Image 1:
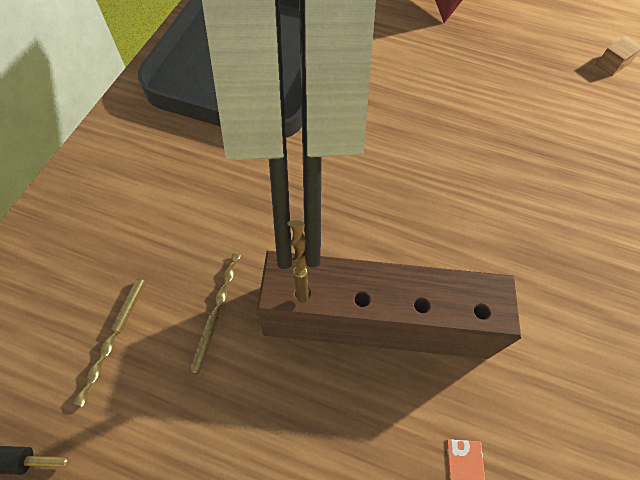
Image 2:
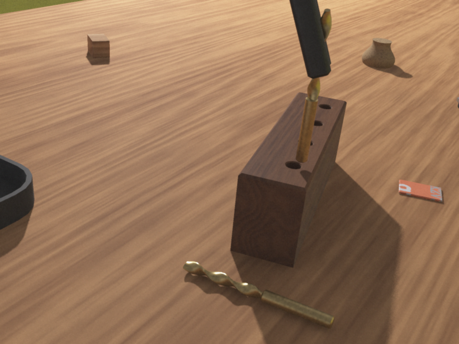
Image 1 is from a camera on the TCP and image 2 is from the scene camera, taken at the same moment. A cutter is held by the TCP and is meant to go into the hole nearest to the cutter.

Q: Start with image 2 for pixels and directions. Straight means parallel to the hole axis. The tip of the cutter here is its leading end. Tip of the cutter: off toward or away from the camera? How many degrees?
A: Away, 2°

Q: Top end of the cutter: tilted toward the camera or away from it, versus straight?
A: Toward
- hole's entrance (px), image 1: (302, 293)
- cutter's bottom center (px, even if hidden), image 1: (302, 297)
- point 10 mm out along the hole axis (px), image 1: (302, 284)
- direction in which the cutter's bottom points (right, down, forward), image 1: [0.00, 0.45, 0.89]
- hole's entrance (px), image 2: (293, 165)
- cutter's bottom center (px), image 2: (301, 160)
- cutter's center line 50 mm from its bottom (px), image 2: (320, 47)
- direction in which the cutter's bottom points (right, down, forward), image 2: [-0.09, 0.86, 0.50]
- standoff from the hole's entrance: 2.8 mm
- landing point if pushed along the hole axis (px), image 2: (300, 166)
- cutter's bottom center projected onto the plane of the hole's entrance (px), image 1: (302, 299)

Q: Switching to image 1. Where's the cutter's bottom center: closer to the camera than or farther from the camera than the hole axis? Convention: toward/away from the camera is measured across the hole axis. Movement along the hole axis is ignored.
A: closer

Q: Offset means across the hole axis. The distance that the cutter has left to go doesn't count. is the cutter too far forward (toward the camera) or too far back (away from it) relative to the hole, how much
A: too far forward, 3.0 mm
